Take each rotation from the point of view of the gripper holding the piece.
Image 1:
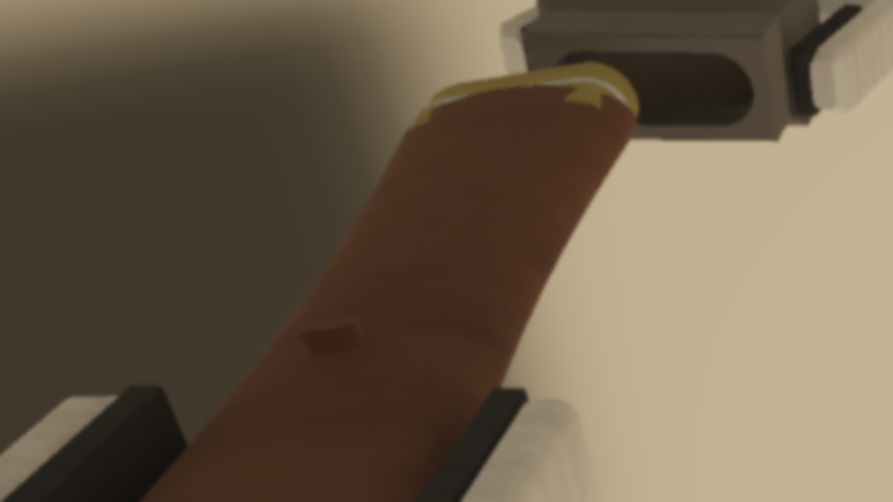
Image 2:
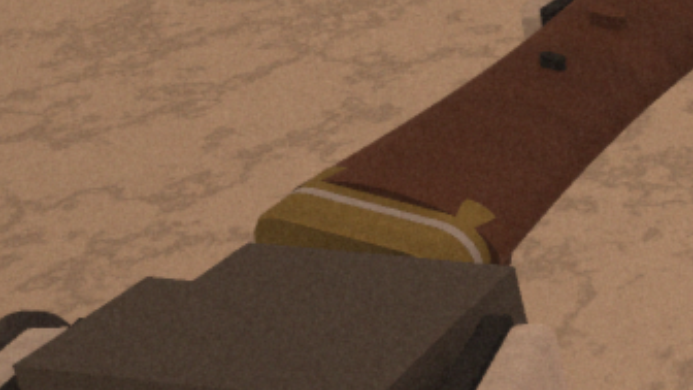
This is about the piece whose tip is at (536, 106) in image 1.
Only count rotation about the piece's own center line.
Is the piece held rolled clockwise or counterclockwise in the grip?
counterclockwise
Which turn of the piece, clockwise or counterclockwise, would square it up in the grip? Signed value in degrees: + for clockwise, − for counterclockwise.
8.3
